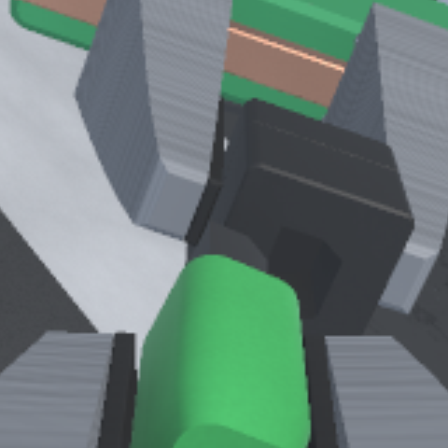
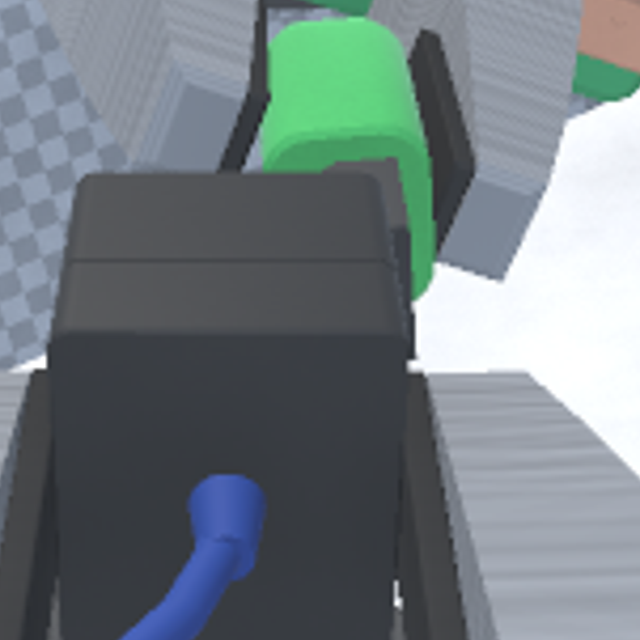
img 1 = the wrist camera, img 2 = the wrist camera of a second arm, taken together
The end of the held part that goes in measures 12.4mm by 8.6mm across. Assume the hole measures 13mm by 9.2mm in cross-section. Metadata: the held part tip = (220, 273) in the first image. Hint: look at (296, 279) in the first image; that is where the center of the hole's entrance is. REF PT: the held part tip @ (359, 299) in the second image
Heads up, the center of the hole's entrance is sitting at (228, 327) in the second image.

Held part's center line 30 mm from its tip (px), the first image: (218, 409)
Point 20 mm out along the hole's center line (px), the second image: (229, 213)
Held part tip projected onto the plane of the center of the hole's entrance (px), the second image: (363, 329)
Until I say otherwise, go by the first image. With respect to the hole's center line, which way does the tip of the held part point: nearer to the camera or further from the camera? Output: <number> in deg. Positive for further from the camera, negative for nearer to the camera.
0.0
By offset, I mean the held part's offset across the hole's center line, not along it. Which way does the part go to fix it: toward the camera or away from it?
Away from the camera, 4.0 mm.
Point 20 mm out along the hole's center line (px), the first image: (304, 361)
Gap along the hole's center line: 0.48 cm
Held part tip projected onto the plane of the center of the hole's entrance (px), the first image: (220, 255)
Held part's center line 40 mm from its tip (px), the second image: (335, 103)
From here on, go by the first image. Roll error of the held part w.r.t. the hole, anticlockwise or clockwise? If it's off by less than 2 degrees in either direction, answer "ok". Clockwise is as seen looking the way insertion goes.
Clockwise
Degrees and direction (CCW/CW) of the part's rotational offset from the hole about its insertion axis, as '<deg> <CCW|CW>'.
5.2 CW
